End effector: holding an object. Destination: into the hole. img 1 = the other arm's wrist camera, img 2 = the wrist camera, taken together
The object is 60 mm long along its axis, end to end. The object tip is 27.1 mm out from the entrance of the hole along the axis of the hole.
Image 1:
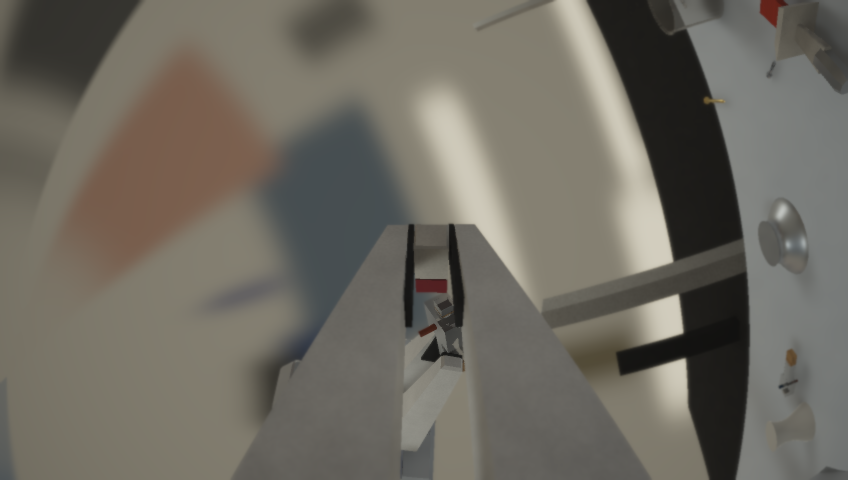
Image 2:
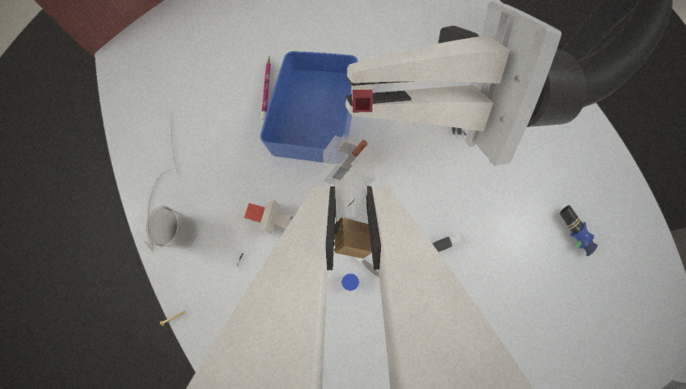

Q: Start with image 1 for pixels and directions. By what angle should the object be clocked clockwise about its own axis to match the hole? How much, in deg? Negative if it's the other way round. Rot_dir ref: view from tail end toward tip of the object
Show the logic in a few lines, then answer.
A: Across its tip, its midline runs from (437, 305) to (451, 298)
Matched to the hole, that would run from (436, 302) to (452, 301)
So it's rolled about 31° clockwise
Answer: -31
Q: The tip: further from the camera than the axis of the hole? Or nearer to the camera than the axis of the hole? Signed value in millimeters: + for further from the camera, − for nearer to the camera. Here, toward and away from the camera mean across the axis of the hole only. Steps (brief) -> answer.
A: Image 1: tip at (444, 302), hole at (432, 281)
Image 2: tip at (346, 140), hole at (362, 104)
Let g be the gap along the axis, d the offset away from image 1's camera, and s the offset to the right in image 1
s ≈ 5.0 mm
In image 1 it looks 9.3 mm out along the axis: 0.62 g - 0.79 d + 0.02 s = 9.3
In image 2 it looks -10.0 mm across the axis (right is positive): -0.99 d - 0.13 s = -10.0
Solving: g = 26.9 mm, d = 9.4 mm
Answer: 9.4
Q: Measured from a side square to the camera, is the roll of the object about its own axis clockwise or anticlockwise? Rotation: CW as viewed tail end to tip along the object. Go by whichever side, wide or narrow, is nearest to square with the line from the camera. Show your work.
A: Across its tip, its midline runs from (437, 305) to (451, 298)
Square to the camera, that would run from (436, 303) to (452, 300)
So it's rolled about 23° clockwise
Answer: clockwise
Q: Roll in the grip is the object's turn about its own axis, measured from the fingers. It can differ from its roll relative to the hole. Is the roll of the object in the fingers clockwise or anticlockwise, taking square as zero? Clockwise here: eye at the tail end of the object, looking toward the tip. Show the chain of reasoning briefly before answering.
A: Across its tip, its midline runs from (437, 305) to (451, 298)
Square in the fingers, that would run from (436, 302) to (452, 301)
So it's rolled about 31° clockwise
Answer: clockwise
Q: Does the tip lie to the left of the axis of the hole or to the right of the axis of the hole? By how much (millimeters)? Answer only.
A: 5.0 mm right
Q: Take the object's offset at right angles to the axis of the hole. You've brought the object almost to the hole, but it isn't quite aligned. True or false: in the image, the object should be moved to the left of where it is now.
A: True
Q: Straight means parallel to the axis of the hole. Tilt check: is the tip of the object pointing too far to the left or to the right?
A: left
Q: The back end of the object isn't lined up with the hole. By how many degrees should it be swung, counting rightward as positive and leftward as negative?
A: -6°
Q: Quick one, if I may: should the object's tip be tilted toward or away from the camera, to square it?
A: Toward
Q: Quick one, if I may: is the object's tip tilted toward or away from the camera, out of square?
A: Away
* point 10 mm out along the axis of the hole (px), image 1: (432, 296)
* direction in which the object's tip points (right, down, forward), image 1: [-0.14, -0.72, -0.68]
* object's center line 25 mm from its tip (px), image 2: (349, 180)
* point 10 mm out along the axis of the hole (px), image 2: (363, 114)
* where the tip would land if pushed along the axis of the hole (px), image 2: (345, 111)
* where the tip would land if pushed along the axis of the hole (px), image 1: (445, 261)
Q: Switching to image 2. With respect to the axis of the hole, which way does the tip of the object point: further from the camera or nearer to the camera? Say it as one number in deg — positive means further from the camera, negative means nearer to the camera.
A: -6
